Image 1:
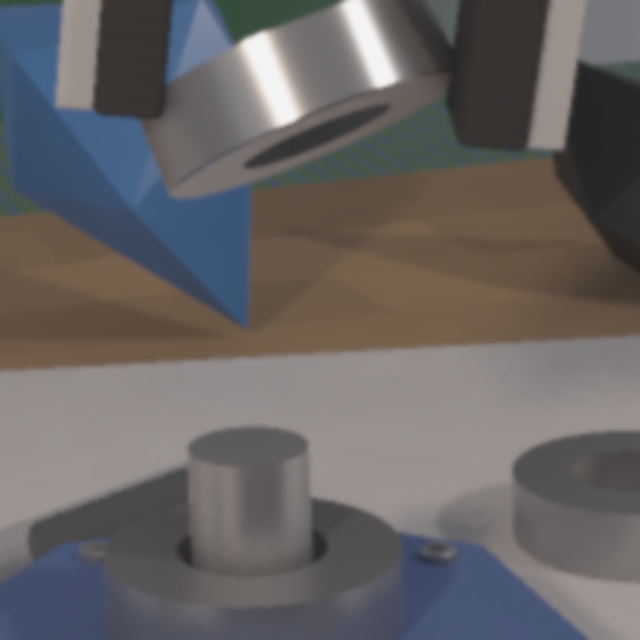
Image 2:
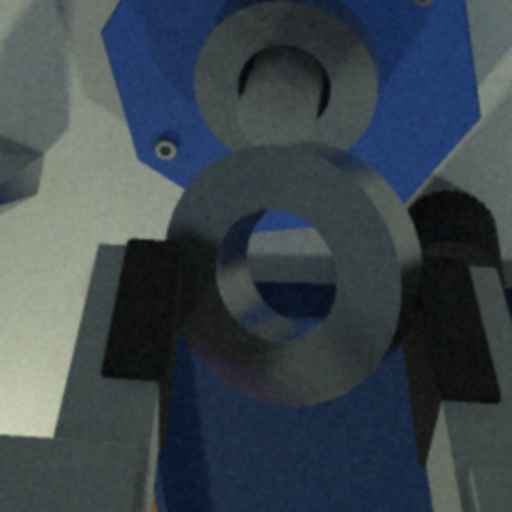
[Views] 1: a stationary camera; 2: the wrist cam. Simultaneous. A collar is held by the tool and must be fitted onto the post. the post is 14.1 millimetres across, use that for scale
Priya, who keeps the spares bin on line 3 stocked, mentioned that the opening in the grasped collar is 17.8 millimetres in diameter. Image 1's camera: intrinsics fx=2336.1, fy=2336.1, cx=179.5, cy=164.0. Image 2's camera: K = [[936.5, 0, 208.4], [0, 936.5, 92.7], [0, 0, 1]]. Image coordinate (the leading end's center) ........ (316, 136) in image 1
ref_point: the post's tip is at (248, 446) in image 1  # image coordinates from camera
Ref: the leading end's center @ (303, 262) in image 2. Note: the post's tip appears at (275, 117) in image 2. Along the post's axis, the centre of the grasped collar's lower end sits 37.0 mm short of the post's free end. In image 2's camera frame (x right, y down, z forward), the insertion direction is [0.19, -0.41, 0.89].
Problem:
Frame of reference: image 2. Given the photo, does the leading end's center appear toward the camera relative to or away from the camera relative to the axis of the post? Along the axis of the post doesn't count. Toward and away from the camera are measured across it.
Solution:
Away
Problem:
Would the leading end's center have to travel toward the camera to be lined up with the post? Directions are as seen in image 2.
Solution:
Yes
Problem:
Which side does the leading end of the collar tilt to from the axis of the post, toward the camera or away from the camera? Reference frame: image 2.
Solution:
Away
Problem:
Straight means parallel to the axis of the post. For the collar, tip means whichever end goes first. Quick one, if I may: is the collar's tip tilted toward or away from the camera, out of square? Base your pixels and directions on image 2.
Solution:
Away
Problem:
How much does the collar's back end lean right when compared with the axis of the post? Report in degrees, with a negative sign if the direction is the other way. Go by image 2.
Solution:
-22
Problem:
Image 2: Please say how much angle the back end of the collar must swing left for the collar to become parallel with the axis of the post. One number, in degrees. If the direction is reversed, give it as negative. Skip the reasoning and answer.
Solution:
-22
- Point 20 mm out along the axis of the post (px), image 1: (241, 279)
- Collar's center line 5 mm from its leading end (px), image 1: (299, 95)
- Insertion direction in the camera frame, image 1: [0.04, 0.98, 0.21]
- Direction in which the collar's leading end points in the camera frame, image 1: [0.38, 0.92, -0.14]
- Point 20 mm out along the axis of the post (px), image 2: (260, 172)
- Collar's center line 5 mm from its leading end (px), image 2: (289, 268)
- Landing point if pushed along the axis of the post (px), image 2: (323, 143)
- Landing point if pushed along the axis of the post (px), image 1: (326, 454)
